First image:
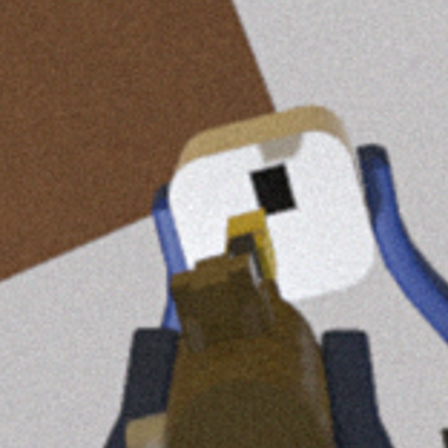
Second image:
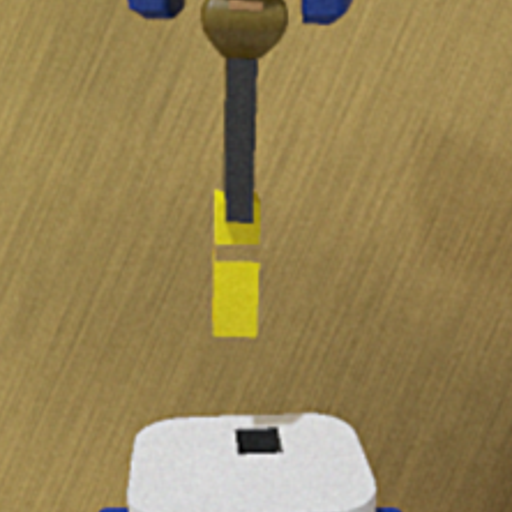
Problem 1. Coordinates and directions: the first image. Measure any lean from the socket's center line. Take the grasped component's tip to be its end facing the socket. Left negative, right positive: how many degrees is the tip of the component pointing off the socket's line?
-2°
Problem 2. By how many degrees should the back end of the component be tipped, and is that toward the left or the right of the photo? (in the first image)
2°, toward the left.
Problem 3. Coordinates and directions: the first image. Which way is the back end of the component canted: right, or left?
It's canted right.
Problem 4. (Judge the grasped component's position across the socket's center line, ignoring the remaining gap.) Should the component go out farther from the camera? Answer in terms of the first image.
No
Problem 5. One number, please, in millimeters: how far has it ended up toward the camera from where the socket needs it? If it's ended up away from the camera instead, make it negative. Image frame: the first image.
-3 mm
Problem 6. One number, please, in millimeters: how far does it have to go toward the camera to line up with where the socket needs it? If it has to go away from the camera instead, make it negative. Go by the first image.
+3 mm
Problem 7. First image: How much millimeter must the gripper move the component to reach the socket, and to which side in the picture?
3 mm to the right
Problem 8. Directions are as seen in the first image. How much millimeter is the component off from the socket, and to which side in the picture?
3 mm to the left
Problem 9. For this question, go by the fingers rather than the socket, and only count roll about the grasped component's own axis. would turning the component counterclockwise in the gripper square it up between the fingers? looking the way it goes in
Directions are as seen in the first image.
no
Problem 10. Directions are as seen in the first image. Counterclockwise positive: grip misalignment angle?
+16°
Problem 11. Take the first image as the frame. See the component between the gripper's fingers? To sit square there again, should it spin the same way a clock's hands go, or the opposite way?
It should spin the same way as a clock's hands, by 16°.
